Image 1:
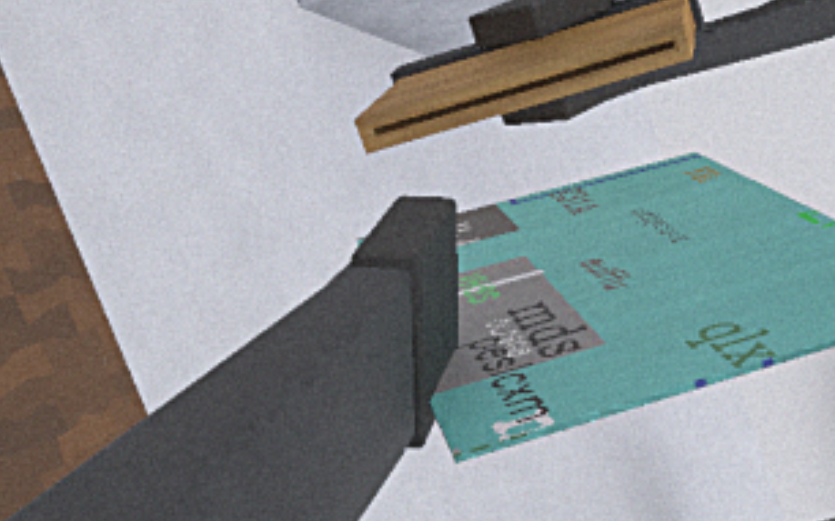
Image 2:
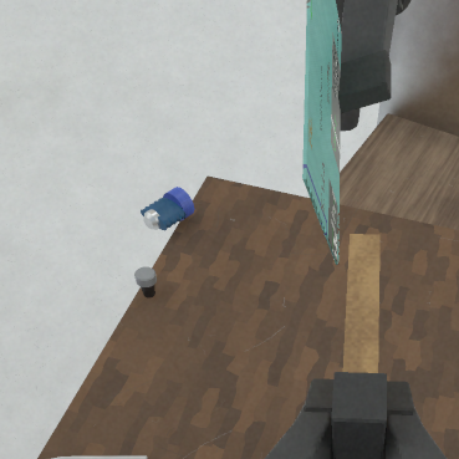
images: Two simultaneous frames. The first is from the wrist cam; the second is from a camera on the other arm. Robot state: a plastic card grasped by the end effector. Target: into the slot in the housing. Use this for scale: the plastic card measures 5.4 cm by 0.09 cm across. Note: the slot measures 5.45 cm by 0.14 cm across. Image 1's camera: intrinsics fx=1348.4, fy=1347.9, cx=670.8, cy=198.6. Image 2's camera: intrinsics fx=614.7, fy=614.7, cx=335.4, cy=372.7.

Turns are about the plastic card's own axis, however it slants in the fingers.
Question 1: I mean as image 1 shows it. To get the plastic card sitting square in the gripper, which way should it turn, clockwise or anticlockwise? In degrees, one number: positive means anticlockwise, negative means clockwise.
-12.8
